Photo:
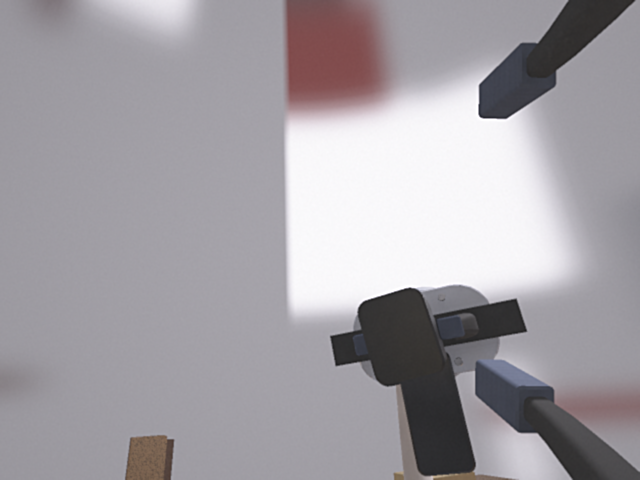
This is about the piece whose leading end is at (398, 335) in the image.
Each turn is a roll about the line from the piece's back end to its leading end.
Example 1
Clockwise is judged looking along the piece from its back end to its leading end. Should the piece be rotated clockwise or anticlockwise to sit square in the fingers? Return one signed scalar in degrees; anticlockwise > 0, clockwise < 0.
+4
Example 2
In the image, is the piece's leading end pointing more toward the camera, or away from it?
Toward
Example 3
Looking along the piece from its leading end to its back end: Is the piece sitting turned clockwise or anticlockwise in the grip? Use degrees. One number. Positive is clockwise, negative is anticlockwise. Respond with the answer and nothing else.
-4
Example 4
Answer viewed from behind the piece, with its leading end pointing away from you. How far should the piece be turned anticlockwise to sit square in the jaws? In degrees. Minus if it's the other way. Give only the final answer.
+4
